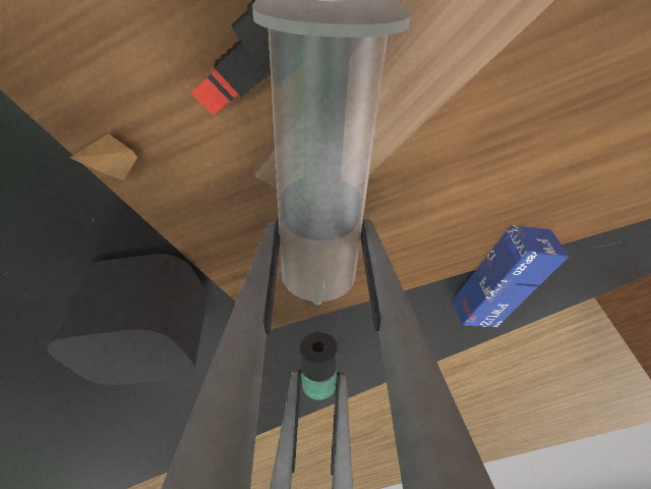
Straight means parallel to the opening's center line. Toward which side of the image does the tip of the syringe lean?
Left

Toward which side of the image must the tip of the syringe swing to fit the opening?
Right

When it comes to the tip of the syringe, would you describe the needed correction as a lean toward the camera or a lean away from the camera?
Toward

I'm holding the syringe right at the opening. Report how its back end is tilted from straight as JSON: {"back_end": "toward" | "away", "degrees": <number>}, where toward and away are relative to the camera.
{"back_end": "toward", "degrees": 2}

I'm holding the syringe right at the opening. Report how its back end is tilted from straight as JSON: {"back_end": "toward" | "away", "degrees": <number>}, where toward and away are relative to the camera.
{"back_end": "toward", "degrees": 2}

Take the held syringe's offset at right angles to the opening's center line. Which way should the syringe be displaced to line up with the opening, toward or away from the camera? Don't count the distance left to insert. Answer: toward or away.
toward

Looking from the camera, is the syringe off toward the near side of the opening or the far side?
Far side

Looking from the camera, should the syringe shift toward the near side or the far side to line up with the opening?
Near side
